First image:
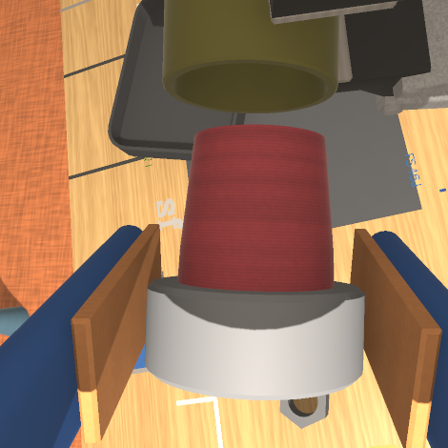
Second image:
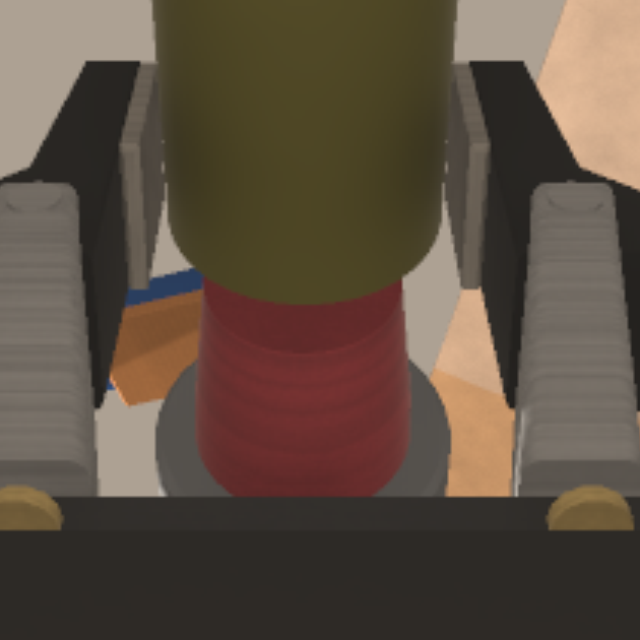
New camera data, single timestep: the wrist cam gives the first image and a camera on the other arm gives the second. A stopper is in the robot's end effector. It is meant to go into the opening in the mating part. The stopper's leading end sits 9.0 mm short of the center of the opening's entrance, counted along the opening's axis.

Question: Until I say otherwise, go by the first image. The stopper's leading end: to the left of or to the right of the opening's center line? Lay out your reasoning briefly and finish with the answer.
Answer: Leading end at (259, 140), opening at (249, 91)
Gap along the axis ≈ 9.0 mm
Pushed straight in, it lands at (260, 91)
Its miss has a component of 10.9 px right
Scale that way ≈ 5.44 px/mm
Offset = 10.9 / 5.44 = 2.0 mm
Answer: Right
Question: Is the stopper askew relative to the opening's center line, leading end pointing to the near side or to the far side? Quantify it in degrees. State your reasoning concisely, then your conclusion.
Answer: If it were straight, the stopper would be seen about 78° from end-on
It's seen about 78° from end-on
Its tail end leans 78 - 78 = 0°
Answer: 0 deg
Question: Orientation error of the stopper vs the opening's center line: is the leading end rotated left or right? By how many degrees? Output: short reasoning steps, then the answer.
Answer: Leading end at (259, 140)
30 mm back along its center line: (254, 304)
If it were straight, that would be at (255, 304)
The difference has a component of 1.1 px left
At about 5.5 px/mm, that's 1.1 / 5.5 = 0.2 mm
Its tail end leans asin(0.2 / 30) = 0° that way
Answer: 0 deg
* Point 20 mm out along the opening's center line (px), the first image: (247, 199)
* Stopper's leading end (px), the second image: (302, 279)
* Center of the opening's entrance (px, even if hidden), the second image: (304, 210)
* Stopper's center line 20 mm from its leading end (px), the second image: (302, 393)
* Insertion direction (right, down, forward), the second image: [0.00, -0.83, -0.56]
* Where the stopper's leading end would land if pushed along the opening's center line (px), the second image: (302, 221)
